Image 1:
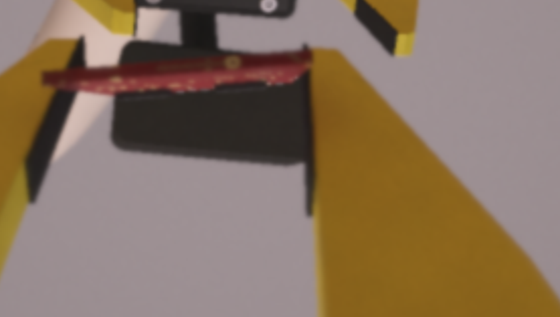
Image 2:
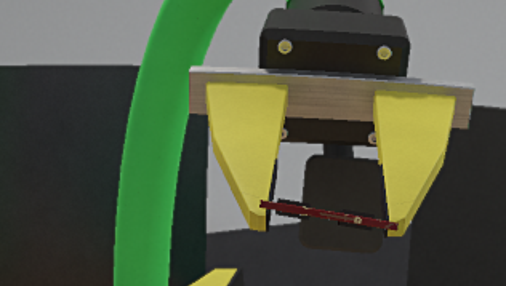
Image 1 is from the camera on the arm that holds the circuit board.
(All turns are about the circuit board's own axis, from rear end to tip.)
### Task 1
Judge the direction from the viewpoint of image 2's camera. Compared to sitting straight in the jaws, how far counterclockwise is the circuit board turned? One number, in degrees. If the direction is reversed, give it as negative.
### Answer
-7
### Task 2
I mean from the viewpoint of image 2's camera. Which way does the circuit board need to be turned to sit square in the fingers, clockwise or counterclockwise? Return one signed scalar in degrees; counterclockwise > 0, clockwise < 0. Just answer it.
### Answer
7
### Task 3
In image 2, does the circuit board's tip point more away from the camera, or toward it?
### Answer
toward
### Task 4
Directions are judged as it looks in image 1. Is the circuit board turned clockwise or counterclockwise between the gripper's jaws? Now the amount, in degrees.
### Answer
counterclockwise, 7°
